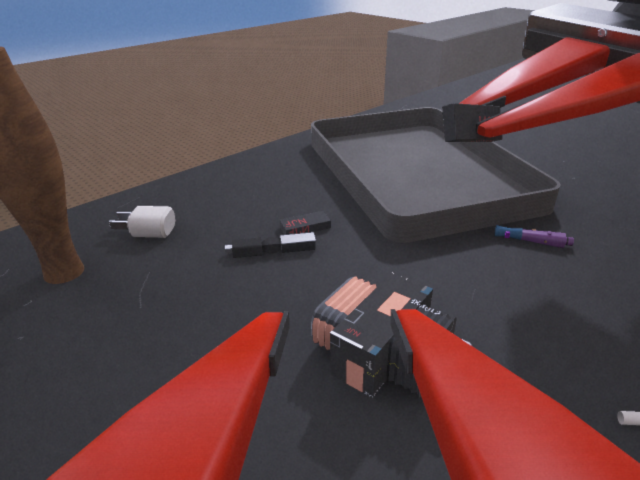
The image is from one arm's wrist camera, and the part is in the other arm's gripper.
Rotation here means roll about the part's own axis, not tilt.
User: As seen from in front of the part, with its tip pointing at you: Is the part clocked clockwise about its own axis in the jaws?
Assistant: No
